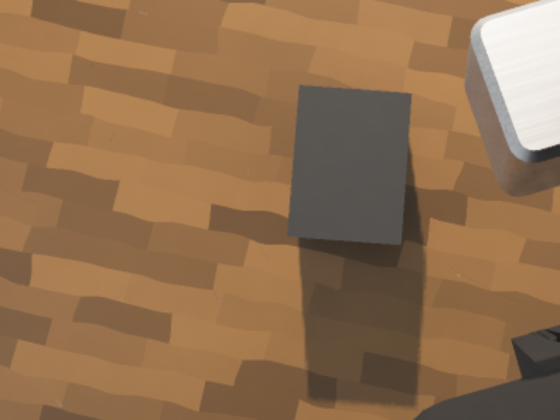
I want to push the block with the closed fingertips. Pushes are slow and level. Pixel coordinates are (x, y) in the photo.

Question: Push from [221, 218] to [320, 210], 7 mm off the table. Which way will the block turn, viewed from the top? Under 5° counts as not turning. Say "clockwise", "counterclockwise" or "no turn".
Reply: counterclockwise
